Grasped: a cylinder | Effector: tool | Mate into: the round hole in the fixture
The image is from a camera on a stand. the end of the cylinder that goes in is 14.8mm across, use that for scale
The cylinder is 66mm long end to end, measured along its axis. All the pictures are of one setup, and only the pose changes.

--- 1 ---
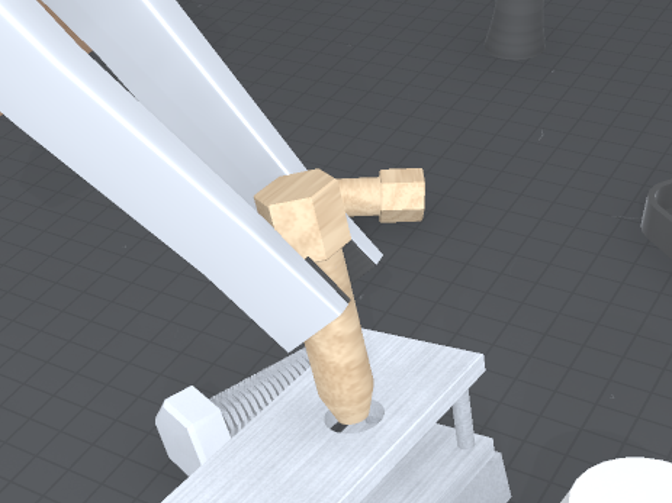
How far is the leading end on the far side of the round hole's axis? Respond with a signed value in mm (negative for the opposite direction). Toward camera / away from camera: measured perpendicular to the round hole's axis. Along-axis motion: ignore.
-3.7
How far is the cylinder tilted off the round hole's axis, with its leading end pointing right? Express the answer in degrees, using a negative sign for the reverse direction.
3
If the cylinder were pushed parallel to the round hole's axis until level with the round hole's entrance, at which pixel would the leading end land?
(354, 423)
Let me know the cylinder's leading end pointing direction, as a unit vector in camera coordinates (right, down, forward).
[0.29, 0.81, 0.50]

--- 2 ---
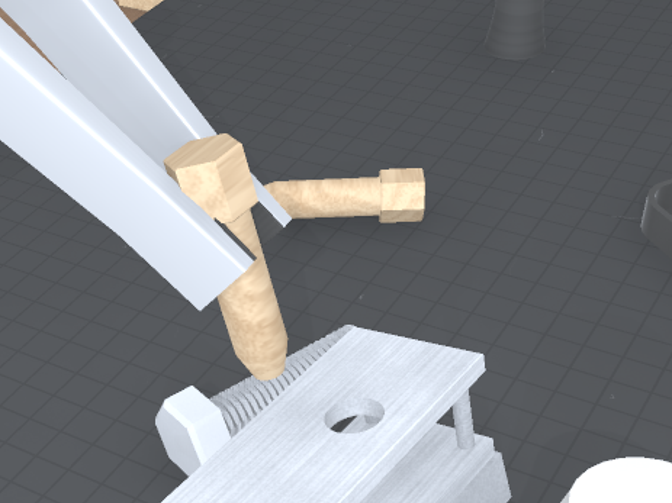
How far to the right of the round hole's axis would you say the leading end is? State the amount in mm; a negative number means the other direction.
-19.8
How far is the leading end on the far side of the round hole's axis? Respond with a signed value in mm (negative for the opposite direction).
13.2
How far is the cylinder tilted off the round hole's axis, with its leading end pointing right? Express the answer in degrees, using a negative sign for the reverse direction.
3
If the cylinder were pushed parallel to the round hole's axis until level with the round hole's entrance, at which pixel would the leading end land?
(277, 403)
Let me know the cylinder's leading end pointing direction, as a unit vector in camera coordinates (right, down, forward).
[0.30, 0.79, 0.53]

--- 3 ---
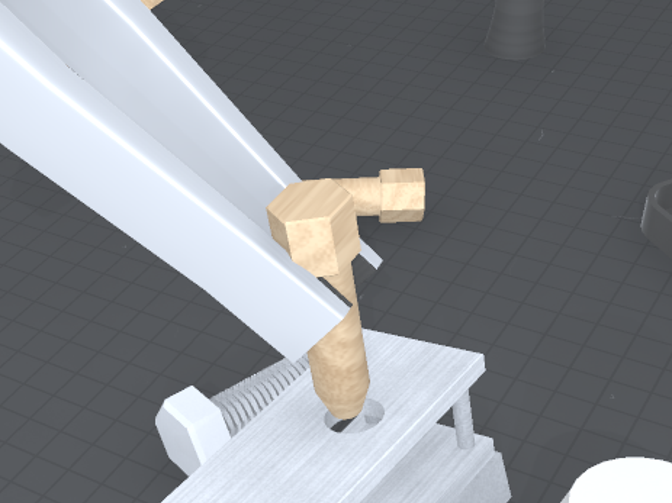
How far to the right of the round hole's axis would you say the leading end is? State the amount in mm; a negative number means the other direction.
-1.7
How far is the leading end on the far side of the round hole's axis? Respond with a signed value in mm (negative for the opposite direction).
2.6
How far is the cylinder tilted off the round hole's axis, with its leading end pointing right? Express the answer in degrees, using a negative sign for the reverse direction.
-1
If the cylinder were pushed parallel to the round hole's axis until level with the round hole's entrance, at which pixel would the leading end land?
(346, 411)
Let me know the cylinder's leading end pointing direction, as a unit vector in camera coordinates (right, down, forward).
[0.24, 0.73, 0.64]

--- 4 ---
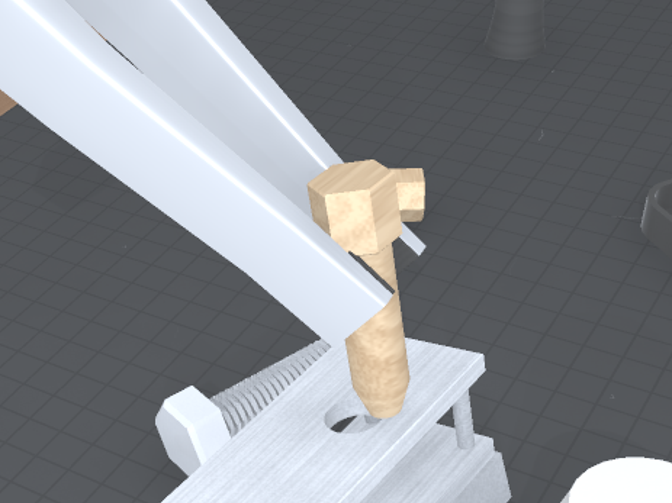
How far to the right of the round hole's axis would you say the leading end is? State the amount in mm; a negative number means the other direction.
8.3
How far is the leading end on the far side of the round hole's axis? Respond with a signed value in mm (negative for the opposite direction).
-3.9
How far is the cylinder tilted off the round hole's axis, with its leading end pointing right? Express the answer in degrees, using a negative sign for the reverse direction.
-1
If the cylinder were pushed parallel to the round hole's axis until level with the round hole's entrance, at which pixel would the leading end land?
(386, 418)
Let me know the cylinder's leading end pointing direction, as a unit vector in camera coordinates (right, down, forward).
[0.23, 0.81, 0.54]
